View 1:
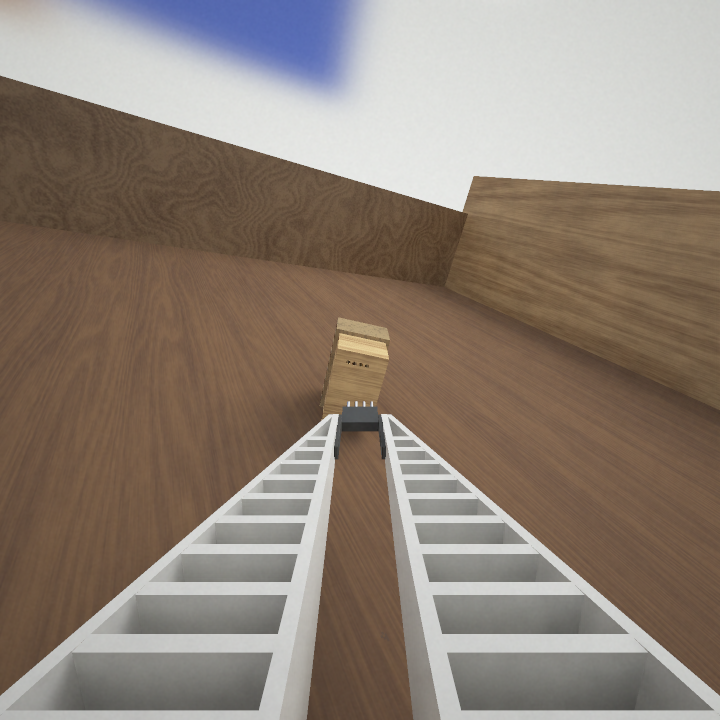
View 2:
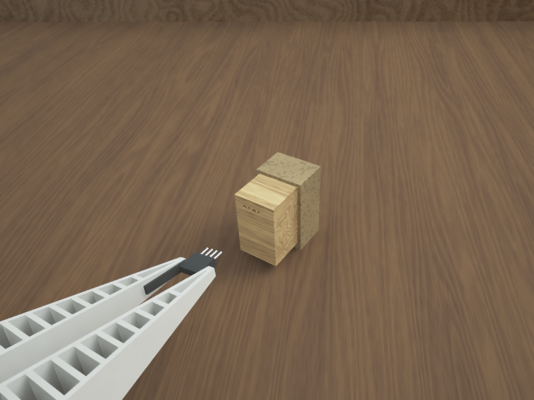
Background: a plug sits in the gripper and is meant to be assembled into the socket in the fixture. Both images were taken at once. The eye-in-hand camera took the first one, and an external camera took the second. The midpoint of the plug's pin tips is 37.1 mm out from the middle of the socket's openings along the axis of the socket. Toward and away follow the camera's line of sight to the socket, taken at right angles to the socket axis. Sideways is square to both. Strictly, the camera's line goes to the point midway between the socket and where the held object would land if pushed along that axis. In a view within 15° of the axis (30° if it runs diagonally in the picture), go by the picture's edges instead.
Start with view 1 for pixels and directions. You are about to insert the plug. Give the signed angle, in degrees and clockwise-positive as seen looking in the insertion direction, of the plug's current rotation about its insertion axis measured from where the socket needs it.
-13°
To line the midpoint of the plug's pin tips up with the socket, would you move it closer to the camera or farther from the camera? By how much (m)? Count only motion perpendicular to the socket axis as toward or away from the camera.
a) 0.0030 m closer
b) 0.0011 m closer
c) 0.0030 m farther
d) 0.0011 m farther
a
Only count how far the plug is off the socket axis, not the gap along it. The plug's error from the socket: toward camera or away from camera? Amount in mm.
Away from camera, 3.0 mm.
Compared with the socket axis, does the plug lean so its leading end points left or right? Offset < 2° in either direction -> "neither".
neither
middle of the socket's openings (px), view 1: [357, 364]
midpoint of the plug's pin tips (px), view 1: [359, 402]
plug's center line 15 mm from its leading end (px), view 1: [359, 420]
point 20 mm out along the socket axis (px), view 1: [357, 380]
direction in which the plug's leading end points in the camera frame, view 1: [0.00, -0.39, 0.92]
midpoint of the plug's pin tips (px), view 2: [214, 250]
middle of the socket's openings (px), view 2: [251, 209]
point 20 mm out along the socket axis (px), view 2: [231, 228]
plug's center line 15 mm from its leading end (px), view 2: [196, 267]
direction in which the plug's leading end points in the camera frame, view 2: [0.58, -0.53, 0.61]
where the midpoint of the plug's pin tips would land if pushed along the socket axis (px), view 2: [254, 214]
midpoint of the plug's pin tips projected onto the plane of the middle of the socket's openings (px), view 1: [359, 369]
